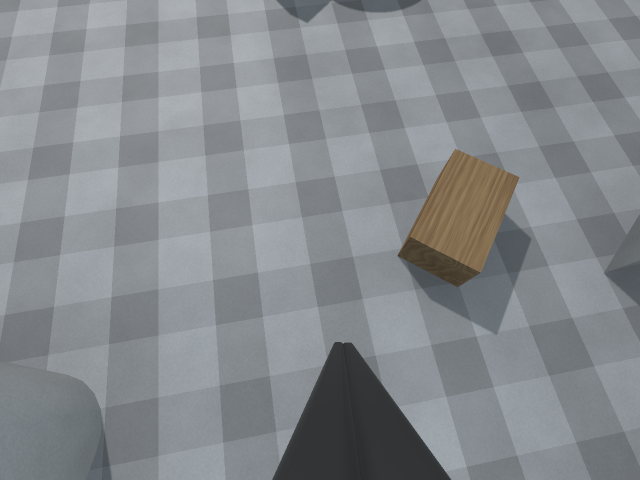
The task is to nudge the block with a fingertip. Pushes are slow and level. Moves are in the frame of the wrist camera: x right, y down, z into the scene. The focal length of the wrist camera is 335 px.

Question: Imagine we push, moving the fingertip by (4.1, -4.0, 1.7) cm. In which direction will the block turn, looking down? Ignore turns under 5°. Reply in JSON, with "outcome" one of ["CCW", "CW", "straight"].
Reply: {"outcome": "straight"}
